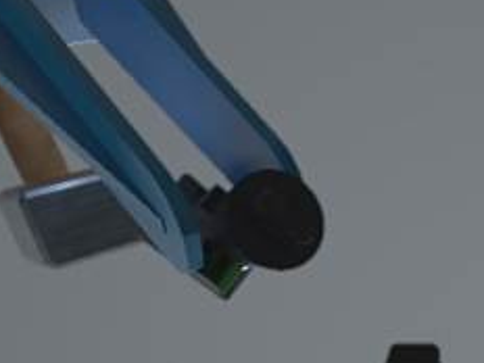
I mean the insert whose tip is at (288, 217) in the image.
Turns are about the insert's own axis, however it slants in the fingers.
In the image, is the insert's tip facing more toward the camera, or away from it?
Toward
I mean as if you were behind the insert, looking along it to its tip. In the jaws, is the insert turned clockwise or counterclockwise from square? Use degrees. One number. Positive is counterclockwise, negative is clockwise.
-32
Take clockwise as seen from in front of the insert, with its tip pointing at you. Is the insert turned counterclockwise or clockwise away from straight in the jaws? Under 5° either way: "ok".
Counterclockwise
